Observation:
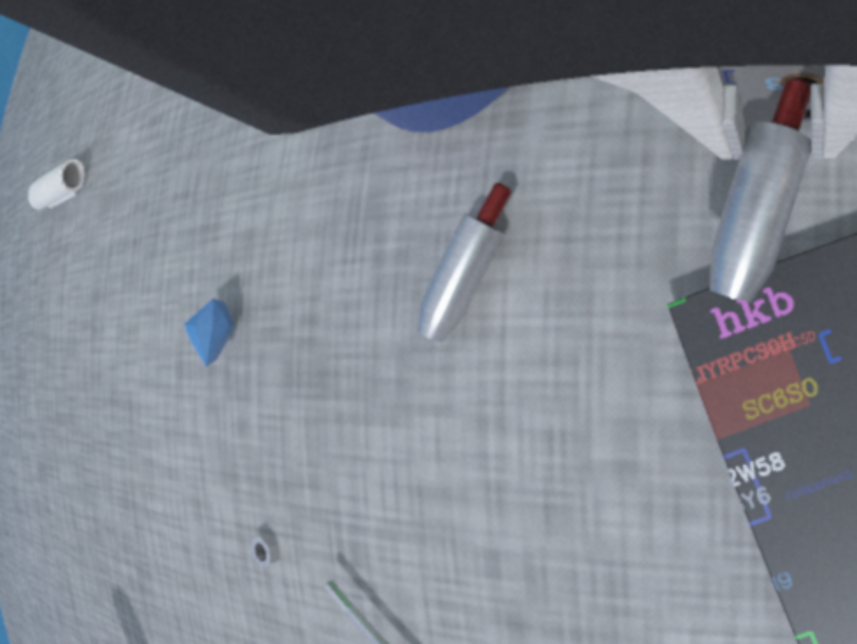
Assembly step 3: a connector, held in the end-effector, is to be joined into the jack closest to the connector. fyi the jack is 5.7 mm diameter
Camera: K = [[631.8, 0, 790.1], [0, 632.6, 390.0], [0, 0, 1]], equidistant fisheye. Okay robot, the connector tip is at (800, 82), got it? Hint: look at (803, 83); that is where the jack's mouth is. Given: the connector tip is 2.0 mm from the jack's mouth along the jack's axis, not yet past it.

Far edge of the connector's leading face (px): (800, 85)
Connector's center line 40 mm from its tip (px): (735, 281)
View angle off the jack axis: 64.2°
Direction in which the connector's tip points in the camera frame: [0.30, -0.94, -0.13]
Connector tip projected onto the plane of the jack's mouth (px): (801, 73)
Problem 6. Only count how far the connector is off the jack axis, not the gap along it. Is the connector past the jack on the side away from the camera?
No
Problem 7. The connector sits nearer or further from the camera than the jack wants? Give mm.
Nearer, 4 mm.
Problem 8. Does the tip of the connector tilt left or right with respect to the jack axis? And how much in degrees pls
Right, 13.4°
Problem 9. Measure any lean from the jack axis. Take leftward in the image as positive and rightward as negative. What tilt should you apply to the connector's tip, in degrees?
13.4°
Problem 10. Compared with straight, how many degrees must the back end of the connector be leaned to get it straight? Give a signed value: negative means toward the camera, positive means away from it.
-6.0°
